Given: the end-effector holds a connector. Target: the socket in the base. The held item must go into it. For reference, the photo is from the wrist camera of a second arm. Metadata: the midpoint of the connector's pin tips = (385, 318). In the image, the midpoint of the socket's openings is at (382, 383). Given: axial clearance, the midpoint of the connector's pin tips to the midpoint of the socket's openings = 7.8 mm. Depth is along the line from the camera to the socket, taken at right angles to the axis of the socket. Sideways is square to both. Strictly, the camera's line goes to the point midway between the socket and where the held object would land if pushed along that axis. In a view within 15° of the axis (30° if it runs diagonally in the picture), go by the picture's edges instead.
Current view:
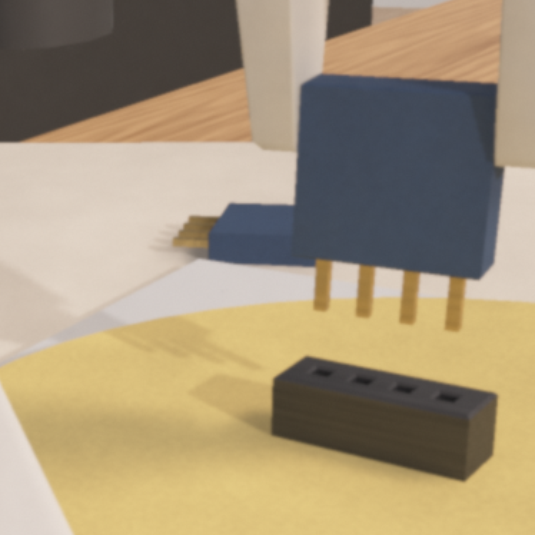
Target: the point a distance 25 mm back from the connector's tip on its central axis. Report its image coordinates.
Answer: (402, 112)
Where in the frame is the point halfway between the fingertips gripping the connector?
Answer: (400, 152)
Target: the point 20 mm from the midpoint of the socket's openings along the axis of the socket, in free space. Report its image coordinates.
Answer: (390, 224)
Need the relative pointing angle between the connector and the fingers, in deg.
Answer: 1 degree
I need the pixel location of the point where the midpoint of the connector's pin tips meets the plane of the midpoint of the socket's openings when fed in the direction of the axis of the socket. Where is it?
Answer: (382, 379)
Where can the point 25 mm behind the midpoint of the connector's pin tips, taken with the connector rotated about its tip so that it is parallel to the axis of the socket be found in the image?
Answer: (396, 112)
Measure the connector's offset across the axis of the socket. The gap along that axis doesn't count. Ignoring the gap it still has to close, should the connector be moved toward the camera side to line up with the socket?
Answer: Yes
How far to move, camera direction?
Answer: 1.3 mm toward the camera.
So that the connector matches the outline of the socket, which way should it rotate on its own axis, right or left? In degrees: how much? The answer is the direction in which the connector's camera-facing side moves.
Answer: left, 7 degrees
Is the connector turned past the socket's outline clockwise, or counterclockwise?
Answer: counterclockwise
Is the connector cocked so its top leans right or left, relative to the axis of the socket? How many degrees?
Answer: right, 1 degree
